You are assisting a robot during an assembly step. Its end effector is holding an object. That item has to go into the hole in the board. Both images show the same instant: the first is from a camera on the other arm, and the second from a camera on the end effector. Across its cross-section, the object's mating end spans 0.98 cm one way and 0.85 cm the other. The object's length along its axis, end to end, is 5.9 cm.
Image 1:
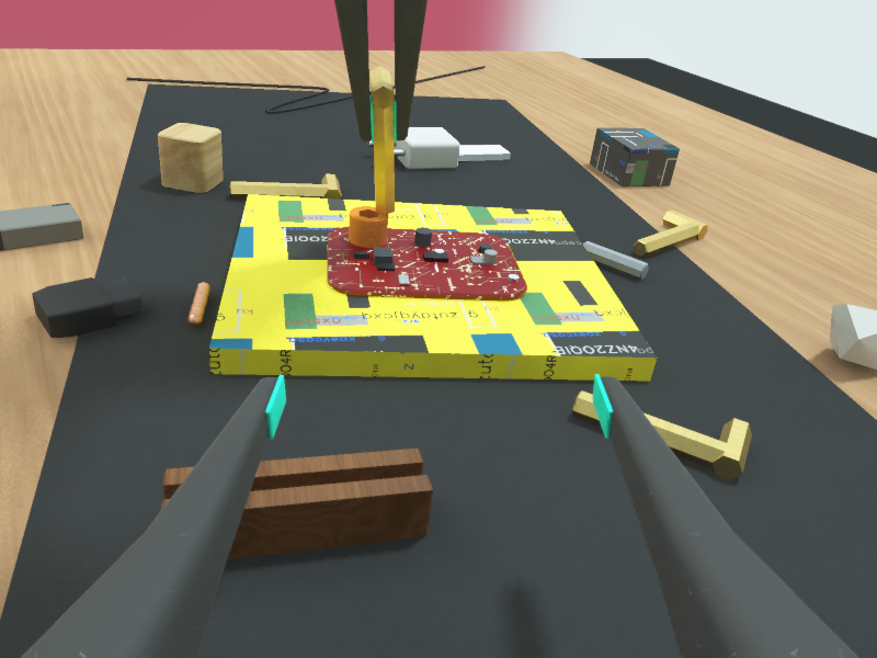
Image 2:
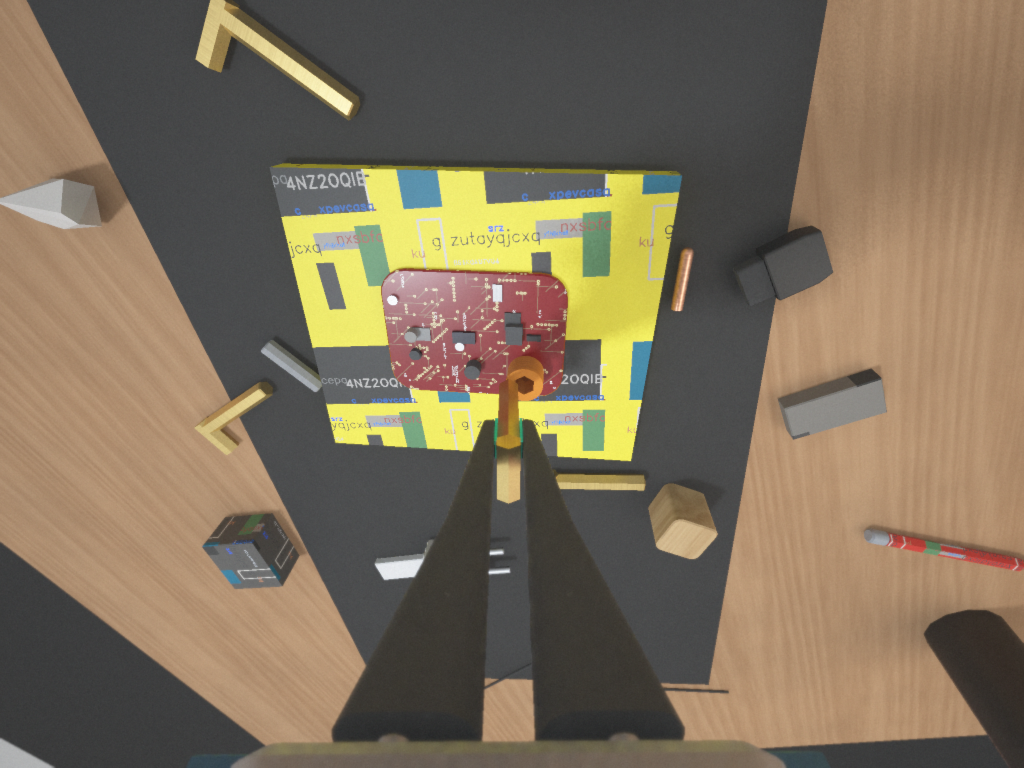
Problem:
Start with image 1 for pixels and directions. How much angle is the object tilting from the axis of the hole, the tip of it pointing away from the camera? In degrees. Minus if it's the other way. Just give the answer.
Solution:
7
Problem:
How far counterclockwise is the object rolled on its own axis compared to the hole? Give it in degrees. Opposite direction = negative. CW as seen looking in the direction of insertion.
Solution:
0
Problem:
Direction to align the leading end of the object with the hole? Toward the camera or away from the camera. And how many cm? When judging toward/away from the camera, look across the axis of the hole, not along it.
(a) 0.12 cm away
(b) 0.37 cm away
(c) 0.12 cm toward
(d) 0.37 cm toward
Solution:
c
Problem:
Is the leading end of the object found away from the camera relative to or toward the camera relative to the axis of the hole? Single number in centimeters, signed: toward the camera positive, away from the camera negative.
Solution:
-0.12
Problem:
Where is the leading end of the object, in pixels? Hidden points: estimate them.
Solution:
(385, 210)
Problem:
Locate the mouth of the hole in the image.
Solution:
(369, 213)
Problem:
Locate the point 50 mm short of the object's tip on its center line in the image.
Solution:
(382, 103)
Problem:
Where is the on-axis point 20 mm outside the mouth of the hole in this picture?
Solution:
(371, 171)
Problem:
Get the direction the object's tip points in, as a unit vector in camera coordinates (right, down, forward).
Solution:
[-0.03, 0.79, 0.61]
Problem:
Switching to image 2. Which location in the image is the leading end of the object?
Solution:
(508, 387)
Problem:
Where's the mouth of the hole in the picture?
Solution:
(524, 385)
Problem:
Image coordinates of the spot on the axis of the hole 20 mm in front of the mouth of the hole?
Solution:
(521, 409)
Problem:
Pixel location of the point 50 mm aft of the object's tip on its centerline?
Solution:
(508, 446)
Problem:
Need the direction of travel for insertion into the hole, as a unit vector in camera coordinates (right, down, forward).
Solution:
[0.09, -0.53, 0.85]
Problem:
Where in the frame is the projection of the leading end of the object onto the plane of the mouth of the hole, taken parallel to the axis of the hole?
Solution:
(508, 385)
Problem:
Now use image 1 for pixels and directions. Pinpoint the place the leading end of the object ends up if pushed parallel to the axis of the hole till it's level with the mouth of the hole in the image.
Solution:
(384, 214)
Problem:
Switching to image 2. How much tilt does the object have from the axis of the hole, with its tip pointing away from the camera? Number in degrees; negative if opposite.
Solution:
7
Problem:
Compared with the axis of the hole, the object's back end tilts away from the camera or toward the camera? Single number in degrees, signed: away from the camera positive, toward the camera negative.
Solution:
-7
